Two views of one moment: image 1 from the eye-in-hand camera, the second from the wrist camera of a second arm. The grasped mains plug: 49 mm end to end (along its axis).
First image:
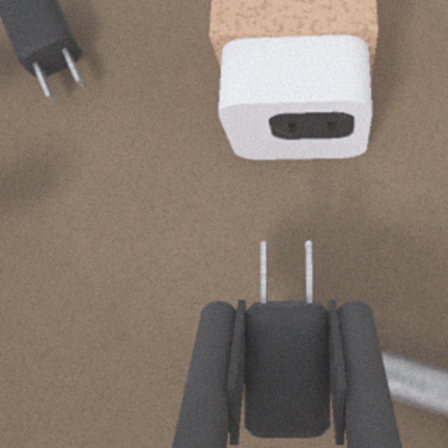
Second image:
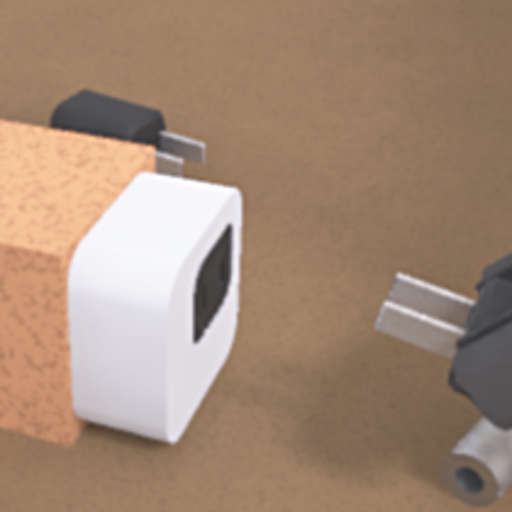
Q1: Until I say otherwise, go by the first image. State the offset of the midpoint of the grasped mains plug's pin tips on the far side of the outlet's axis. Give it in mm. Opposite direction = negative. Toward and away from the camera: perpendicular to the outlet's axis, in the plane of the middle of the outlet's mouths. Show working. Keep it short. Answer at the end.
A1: The first image: tip at (286, 241), outlet at (312, 126)
The second image: tip at (385, 300), outlet at (213, 283)
Let g be the gap along the axis, d the offset away from the first image's camera, and s the offset to the right in the first image
s ≈ -8.0 mm
In the first image it looks 32.7 mm out along the axis: 0.91 g + 0.41 d + 0.01 s = 32.7
In the second image it looks -4.3 mm across the axis (down is positive): 0.85 d - 0.53 s = -4.3
Solving: g = 40.5 mm, d = -10.0 mm
Final answer: -10.0

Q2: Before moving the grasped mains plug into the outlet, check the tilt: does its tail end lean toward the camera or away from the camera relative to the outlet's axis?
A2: Away

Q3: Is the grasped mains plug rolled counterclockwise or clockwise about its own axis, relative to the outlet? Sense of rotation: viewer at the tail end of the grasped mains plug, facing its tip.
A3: Clockwise

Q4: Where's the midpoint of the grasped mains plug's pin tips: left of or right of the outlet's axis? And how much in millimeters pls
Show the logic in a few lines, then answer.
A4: Tip at (286, 241), outlet at (312, 126)
Gap along the axis ≈ 40.5 mm
Pushed straight in, it lands at (287, 113)
Its miss has a component of 24.9 px left
Scale that way ≈ 3.1 px/mm
Offset = 24.9 / 3.1 = 8.0 mm
Final answer: 8.0 mm left
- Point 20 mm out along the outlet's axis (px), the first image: (312, 184)
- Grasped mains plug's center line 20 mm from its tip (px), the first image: (286, 314)
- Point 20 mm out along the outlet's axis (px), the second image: (297, 302)
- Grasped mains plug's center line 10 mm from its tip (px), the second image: (432, 318)
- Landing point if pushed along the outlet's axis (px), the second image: (203, 262)
